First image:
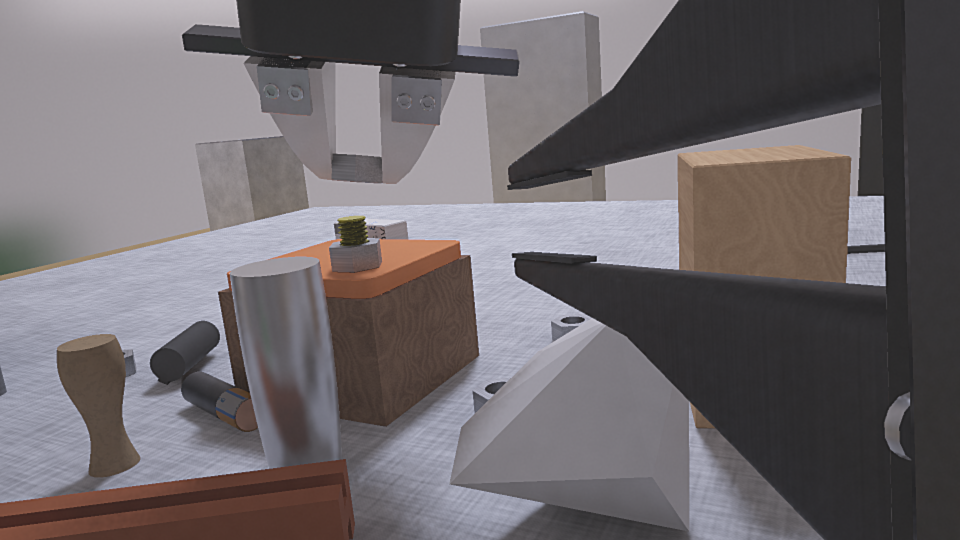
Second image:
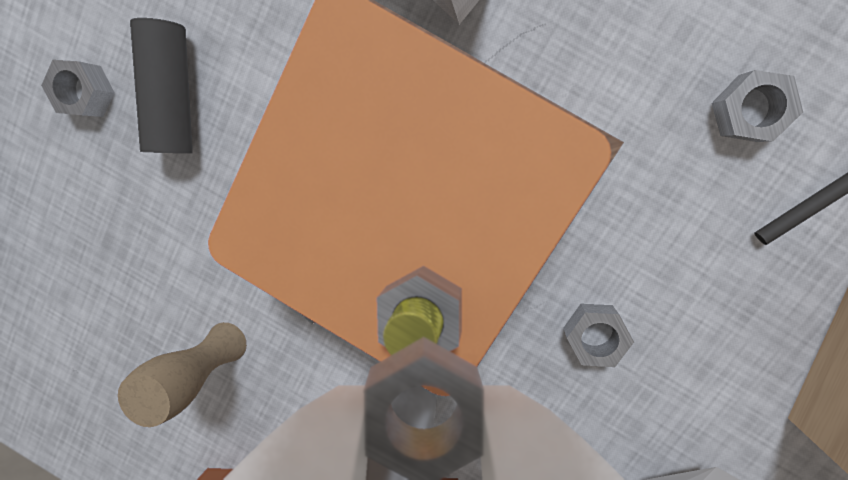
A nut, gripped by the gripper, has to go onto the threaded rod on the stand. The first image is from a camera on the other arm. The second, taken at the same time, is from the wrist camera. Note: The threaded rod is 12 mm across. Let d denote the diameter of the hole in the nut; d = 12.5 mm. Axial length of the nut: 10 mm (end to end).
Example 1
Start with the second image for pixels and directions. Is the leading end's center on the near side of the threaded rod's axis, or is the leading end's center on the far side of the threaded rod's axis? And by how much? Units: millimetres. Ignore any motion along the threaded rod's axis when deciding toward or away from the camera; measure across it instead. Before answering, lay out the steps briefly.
The second image: leading end at (423, 396), threaded rod at (409, 339)
The first image: leading end at (358, 181), threaded rod at (351, 217)
Let g be the gap along the axis, d the offset away from the second image's camera, and s the offset to the right in the second image
s ≈ 6.7 mm
In the second image it looks 8.0 mm out along the axis: 0.42 g + 0.91 d - 0.07 s = 8.0
In the first image it looks 13.6 mm out along the axis: 0.99 g - 0.11 d - 0.06 s = 13.6
Solving: g = 14.4 mm, d = 2.6 mm
=> Far side, 2.6 mm
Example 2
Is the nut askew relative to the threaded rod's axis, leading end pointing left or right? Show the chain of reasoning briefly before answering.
Leading end at (423, 396)
10 mm back along its center line: (423, 422)
If it were straight, that would be at (414, 426)
The difference has a component of 7.2 px right
At about 6.23 px/mm, that's 7.2 / 6.23 = 1.2 mm
Its rear end leans asin(1.2 / 10) = 7° that way, so its leading end points left
=> Left
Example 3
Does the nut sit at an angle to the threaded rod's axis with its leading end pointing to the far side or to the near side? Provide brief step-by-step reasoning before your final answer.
Leading end at (423, 396)
10 mm back along its center line: (423, 422)
If it were straight, that would be at (414, 426)
The difference has a component of 7.4 px to the near side
At about 5.52 px/mm, that's 7.4 / 5.52 = 1.3 mm
Its rear end leans asin(1.3 / 10) = 7° that way, so its leading end points to the far side
=> Far side
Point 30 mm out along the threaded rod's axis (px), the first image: (341, 142)
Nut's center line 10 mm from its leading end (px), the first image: (359, 156)
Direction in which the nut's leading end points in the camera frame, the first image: [-0.07, 0.99, 0.13]
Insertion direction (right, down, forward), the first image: [0.08, 0.97, 0.22]
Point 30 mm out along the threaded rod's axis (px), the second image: (372, 415)
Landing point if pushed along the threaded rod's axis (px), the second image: (434, 362)
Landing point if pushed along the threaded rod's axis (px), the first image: (363, 218)
